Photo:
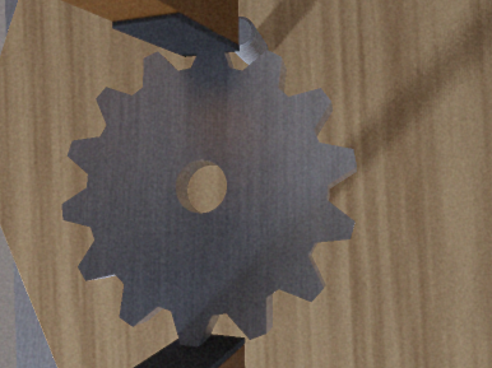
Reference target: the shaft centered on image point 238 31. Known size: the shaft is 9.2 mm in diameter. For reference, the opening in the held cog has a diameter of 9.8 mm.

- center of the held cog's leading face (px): (211, 189)
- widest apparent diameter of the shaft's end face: 27 px
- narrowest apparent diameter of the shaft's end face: 25 px
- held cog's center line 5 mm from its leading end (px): (204, 187)
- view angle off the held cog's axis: 16 degrees
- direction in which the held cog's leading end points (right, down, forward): [0.21, 0.16, 0.96]
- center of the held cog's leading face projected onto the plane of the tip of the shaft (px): (249, 182)
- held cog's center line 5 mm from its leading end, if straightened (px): (204, 191)
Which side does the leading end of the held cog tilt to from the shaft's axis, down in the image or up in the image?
down
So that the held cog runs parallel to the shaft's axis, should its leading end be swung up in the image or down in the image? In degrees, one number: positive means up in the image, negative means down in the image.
8
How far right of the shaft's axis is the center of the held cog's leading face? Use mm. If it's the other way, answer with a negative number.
3
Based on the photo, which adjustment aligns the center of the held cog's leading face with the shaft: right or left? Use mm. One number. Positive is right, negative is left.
-3
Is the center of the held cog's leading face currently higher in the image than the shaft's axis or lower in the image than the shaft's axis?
lower
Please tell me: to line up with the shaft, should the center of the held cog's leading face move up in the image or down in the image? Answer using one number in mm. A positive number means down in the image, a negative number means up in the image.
-42
